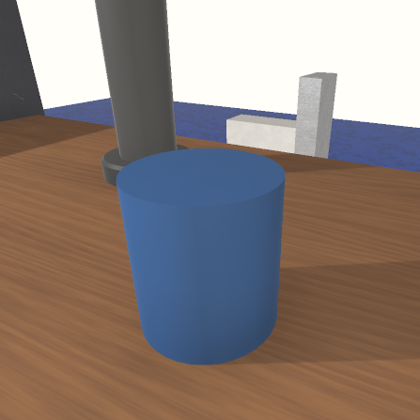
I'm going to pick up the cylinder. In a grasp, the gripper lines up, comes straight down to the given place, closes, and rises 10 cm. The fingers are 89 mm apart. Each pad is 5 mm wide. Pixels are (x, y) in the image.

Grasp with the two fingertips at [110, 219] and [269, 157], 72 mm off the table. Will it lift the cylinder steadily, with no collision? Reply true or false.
true
